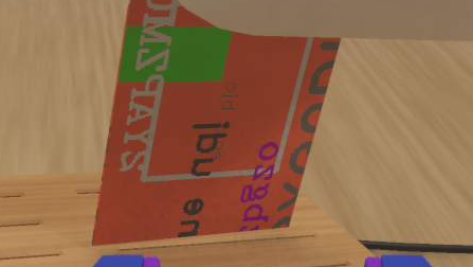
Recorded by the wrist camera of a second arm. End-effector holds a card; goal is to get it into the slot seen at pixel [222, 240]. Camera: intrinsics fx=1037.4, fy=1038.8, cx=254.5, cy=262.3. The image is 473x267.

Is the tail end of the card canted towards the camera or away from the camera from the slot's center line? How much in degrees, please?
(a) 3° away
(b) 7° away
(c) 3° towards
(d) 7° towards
d
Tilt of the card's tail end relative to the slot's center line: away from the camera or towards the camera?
Towards
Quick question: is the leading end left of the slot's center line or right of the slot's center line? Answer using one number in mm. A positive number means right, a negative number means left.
-7
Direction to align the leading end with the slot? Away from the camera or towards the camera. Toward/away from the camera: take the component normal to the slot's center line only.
Away
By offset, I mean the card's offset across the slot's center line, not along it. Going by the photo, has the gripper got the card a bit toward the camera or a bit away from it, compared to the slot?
A bit toward the camera, 3 mm.
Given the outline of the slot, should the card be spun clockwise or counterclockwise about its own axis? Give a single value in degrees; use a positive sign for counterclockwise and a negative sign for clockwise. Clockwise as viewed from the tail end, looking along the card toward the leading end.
-2
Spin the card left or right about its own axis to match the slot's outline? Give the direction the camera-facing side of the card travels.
Left
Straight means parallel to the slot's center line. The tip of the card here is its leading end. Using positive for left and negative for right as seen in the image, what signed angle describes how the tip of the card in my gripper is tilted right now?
4°
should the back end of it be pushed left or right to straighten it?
left
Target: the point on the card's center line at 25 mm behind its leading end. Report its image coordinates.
[213, 148]
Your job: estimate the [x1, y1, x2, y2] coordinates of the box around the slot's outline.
[122, 232, 314, 249]
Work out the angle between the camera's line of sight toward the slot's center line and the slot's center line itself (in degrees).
65
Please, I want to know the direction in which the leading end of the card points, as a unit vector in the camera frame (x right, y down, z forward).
[-0.21, 0.81, 0.55]
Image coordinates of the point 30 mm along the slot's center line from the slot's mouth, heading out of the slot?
[239, 128]
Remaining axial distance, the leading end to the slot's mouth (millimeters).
2 mm
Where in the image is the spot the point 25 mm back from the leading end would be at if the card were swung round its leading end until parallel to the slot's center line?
[208, 141]
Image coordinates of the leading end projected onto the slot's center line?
[223, 234]
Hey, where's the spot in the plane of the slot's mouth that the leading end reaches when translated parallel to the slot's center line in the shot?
[193, 242]
